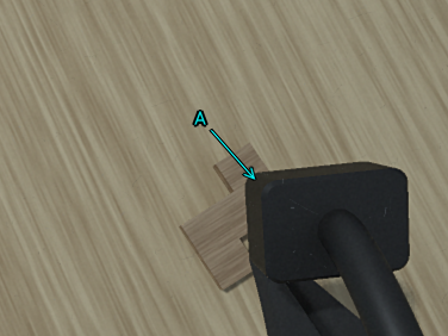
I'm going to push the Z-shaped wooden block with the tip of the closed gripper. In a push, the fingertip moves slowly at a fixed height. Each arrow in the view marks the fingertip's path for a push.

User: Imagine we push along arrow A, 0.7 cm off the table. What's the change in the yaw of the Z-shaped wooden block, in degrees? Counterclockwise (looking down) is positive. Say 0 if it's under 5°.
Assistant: -26
